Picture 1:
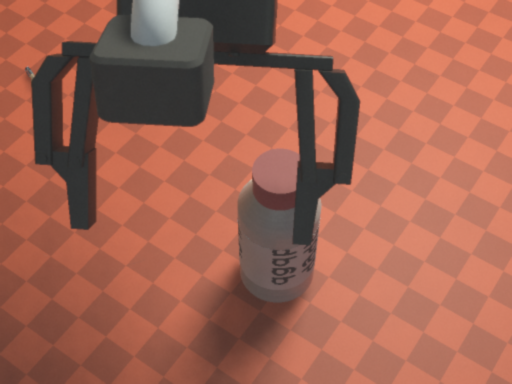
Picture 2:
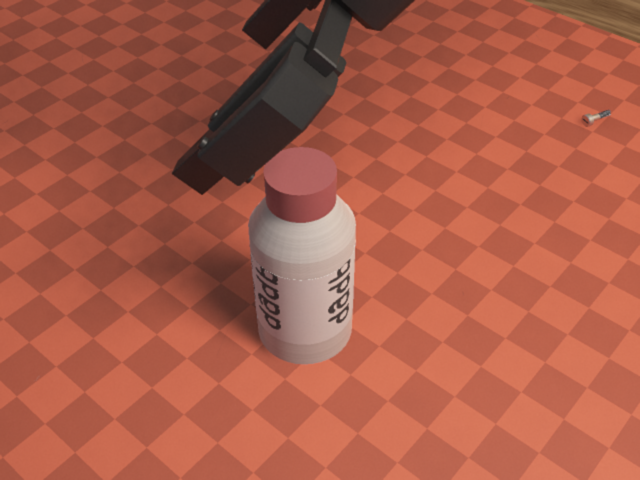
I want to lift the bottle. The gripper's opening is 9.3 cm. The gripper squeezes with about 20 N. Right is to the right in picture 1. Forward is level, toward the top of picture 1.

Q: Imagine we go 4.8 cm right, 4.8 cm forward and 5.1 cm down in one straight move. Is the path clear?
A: Yes
